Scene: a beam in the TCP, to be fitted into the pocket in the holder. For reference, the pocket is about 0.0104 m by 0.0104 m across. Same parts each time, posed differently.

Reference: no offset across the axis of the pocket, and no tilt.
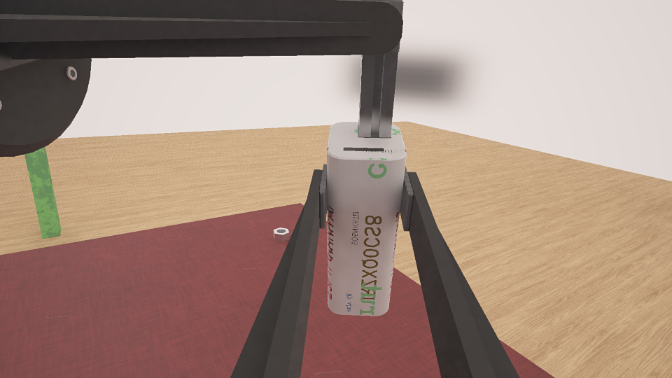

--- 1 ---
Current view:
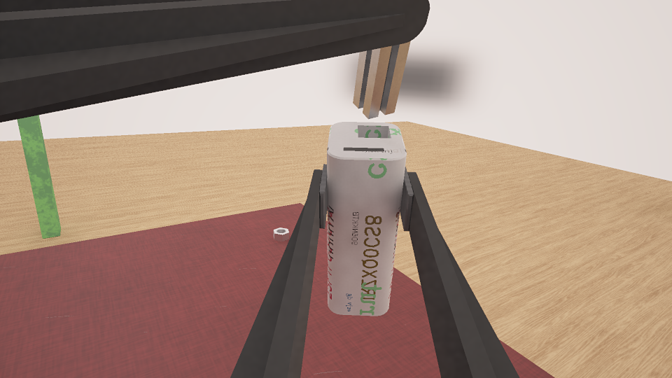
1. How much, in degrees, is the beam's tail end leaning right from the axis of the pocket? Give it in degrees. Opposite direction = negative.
6
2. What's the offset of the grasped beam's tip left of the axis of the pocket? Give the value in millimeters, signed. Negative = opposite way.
1
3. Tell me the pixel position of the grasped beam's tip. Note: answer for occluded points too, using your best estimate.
(373, 107)
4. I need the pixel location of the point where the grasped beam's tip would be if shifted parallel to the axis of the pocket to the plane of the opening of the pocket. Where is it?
(372, 125)
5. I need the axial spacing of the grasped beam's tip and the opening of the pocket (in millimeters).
6

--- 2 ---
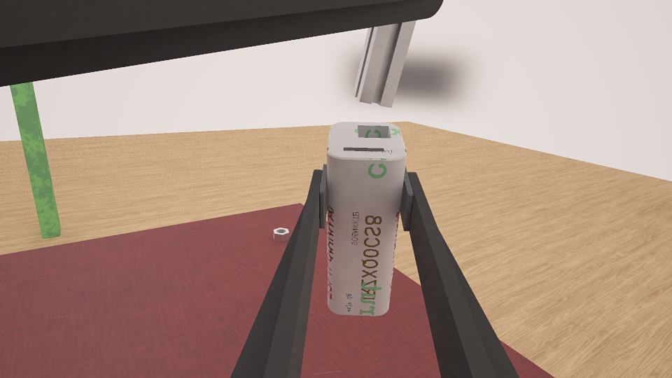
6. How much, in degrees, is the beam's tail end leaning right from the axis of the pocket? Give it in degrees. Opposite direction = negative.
11
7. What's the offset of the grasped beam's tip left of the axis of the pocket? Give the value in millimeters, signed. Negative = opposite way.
1
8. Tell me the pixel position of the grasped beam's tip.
(371, 101)
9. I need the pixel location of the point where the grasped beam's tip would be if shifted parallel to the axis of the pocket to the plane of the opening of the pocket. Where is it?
(369, 135)
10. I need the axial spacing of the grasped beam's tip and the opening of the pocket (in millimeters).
11

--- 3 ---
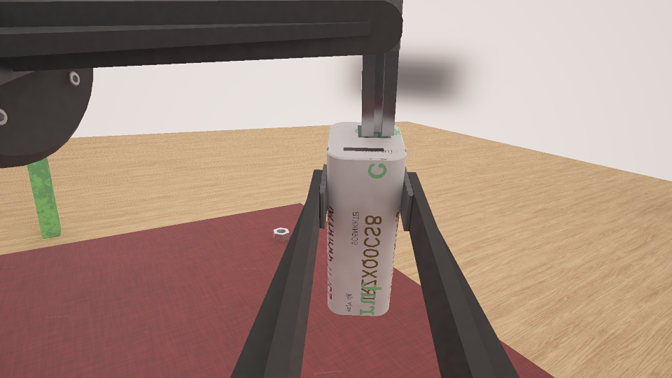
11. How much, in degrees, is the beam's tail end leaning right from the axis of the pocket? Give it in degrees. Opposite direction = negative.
-2
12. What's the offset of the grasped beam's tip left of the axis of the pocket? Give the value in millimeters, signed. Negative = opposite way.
-1
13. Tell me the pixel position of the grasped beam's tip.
(377, 129)
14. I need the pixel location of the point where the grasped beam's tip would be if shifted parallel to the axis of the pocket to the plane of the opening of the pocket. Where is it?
(376, 133)
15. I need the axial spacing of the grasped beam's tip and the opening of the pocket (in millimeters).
1

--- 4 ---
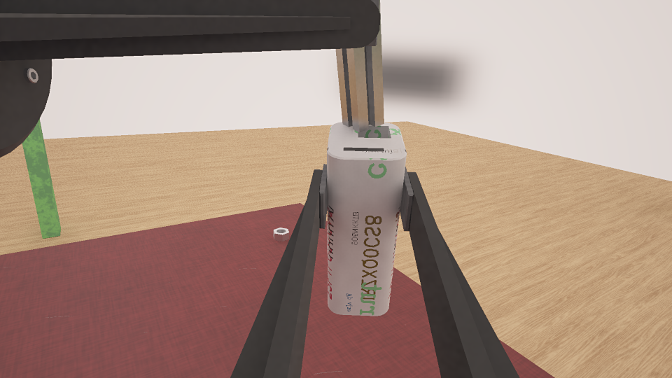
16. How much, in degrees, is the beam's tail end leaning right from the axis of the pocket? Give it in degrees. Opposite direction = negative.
-6
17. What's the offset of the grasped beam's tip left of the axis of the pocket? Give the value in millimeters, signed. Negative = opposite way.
4
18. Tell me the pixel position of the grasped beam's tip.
(363, 124)
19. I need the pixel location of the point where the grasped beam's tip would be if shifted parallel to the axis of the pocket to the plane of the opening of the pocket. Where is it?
(363, 126)
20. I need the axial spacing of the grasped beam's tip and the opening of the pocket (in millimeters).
1
